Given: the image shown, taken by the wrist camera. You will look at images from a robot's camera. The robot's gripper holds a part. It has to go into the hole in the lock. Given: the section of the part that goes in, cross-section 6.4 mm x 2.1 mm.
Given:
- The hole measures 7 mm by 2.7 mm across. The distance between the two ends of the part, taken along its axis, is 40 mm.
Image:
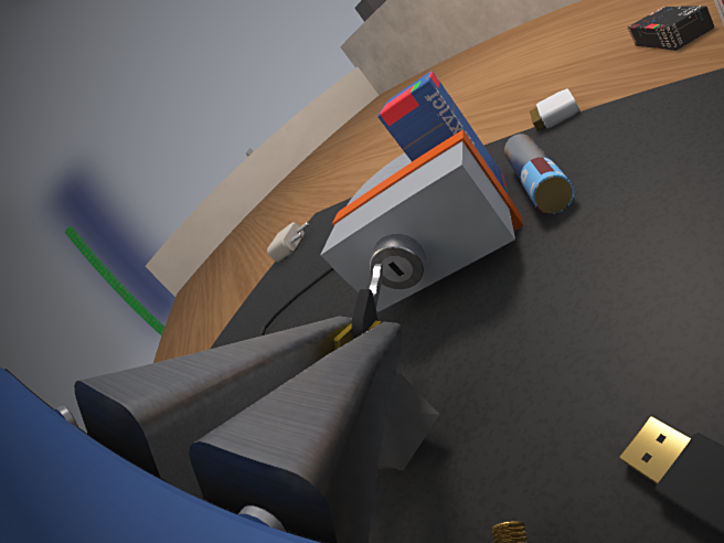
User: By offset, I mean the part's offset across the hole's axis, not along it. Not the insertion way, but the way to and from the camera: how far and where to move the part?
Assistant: 4.9 mm farther from the camera
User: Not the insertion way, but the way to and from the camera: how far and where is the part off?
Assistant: 4.9 mm too close to the camera
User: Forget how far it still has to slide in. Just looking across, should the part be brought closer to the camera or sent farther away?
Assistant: farther away
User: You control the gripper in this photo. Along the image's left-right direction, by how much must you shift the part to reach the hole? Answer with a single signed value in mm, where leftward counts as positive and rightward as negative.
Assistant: -6.2 mm
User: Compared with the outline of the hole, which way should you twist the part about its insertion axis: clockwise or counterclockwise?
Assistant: Twist it counterclockwise.
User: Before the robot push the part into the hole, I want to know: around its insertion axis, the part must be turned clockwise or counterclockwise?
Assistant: Counterclockwise
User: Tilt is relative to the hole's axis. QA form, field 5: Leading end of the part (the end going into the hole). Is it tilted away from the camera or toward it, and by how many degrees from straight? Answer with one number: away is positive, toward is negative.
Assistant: 1.6°
